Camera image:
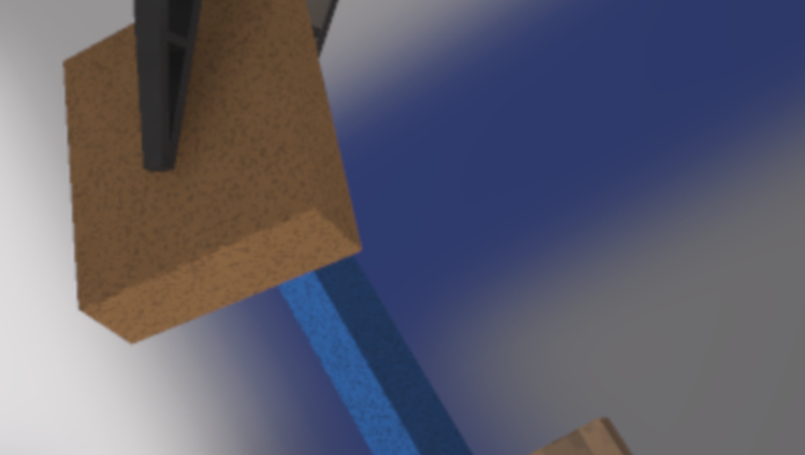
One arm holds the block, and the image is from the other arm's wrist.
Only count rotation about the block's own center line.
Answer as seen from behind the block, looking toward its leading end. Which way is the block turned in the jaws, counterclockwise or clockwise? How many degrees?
counterclockwise, 18°
